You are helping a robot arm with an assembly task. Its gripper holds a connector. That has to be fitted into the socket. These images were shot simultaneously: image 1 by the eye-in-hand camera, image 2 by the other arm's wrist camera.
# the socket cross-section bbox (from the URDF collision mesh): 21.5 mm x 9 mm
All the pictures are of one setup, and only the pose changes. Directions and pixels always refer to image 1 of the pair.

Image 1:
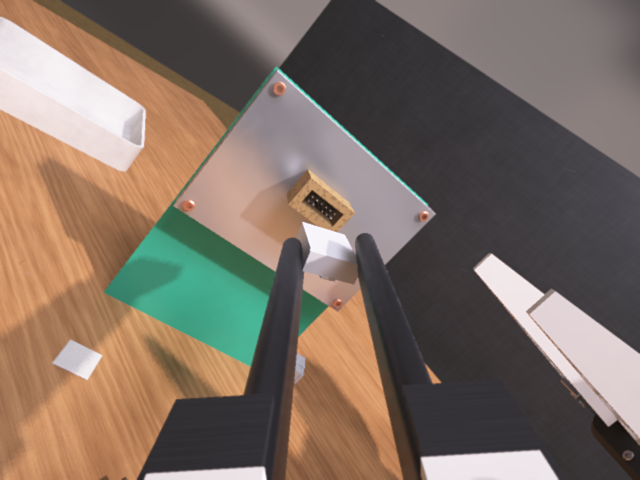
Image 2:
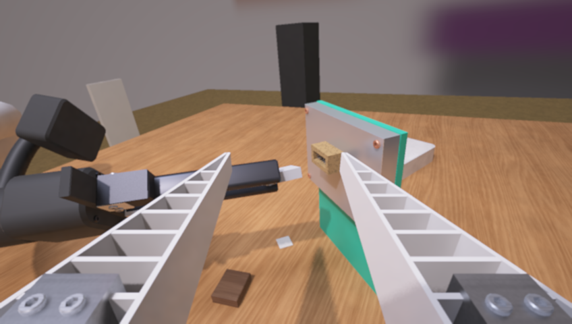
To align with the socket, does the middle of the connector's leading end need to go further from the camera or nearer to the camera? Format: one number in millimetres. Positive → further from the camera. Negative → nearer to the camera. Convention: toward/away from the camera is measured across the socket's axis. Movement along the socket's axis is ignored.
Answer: -3

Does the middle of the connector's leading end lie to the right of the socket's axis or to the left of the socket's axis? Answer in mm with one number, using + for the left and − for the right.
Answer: 5

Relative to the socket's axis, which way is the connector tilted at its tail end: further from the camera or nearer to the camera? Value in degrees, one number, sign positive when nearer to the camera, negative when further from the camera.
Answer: 1

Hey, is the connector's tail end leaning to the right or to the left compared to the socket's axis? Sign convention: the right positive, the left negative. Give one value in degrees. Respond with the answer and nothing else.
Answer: 2

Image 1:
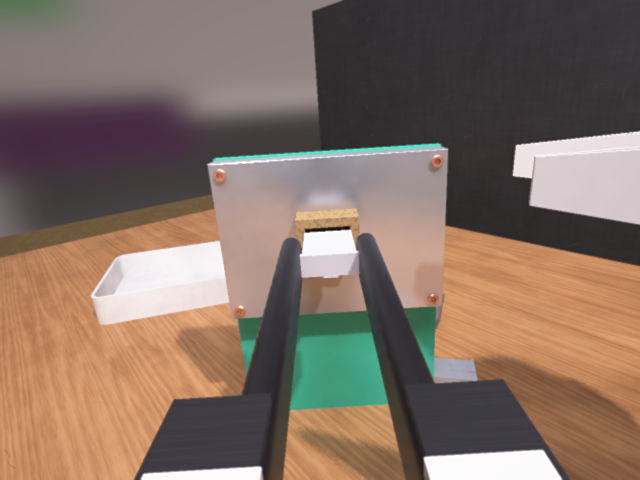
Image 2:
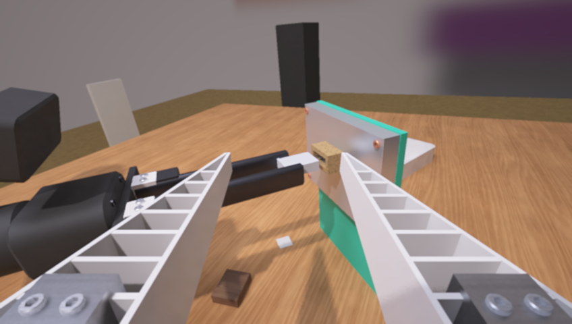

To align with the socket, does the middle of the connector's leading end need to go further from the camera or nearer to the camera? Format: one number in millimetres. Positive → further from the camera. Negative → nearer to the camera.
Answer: 0

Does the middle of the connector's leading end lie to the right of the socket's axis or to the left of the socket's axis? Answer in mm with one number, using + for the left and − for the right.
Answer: 0

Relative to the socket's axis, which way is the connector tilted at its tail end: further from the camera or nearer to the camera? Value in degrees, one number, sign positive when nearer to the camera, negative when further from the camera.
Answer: 0

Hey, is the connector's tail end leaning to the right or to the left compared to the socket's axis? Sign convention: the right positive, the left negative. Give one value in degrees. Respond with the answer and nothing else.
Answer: 0
